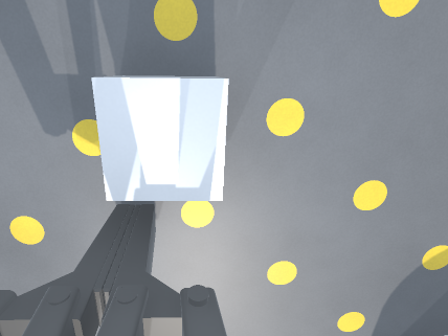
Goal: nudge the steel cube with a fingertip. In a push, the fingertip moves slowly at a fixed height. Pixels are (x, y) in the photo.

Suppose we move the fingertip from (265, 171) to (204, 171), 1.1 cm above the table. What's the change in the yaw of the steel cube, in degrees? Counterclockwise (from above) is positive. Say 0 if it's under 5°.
-26
